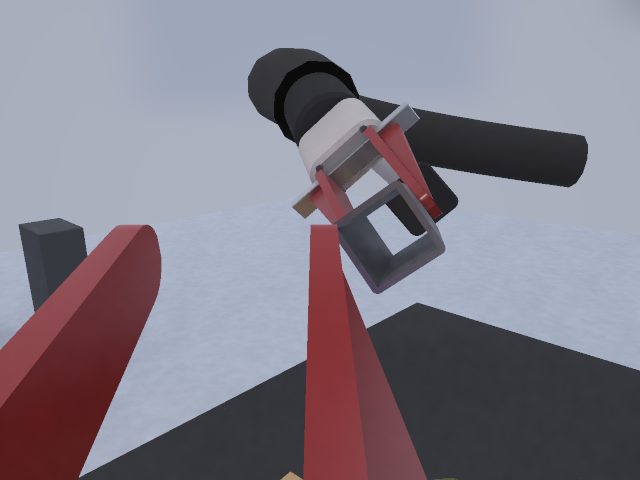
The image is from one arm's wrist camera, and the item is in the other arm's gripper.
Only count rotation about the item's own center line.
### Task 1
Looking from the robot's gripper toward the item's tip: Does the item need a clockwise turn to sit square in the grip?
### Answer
Yes
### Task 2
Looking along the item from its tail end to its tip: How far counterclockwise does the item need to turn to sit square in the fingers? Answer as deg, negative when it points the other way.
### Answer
-5
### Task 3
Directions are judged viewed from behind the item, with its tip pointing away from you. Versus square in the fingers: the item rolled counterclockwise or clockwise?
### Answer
Counterclockwise
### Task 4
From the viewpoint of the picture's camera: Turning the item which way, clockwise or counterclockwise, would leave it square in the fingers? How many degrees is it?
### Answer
Counterclockwise, 5°
